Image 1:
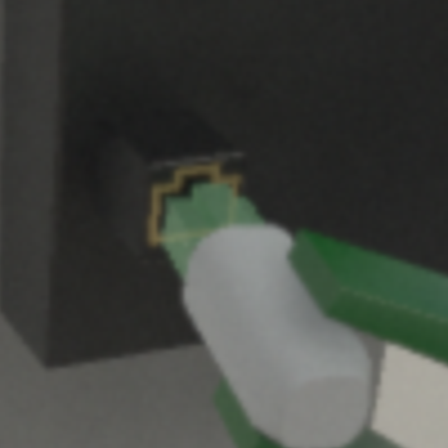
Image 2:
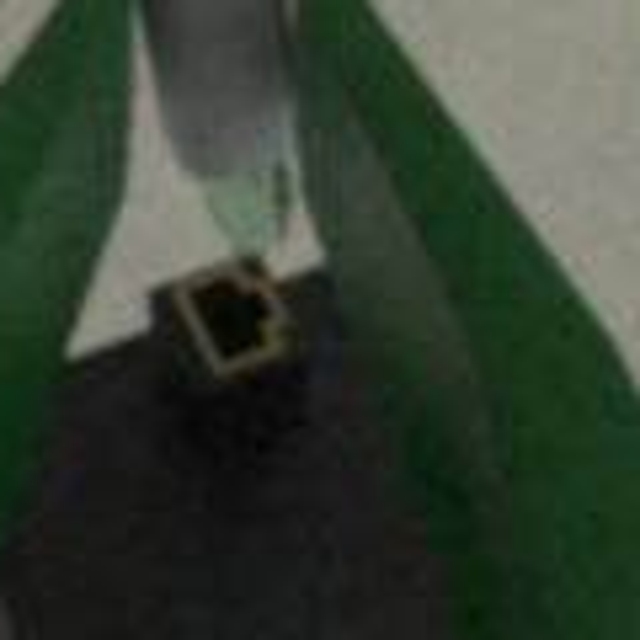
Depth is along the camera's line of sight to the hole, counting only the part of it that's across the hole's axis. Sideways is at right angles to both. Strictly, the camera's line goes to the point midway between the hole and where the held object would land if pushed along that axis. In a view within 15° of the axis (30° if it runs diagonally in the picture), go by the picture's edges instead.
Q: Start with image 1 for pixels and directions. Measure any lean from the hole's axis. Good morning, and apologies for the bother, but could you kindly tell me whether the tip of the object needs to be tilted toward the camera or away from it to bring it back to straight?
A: Toward

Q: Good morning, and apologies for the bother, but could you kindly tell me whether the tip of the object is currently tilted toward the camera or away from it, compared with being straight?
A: Away

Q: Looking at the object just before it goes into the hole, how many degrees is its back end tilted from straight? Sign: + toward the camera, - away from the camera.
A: +2°

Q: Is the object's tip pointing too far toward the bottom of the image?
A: No

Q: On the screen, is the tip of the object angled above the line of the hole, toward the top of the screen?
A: Yes

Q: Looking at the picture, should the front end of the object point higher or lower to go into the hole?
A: lower

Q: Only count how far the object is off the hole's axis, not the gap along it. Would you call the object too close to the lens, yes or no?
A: Yes

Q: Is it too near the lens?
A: Yes
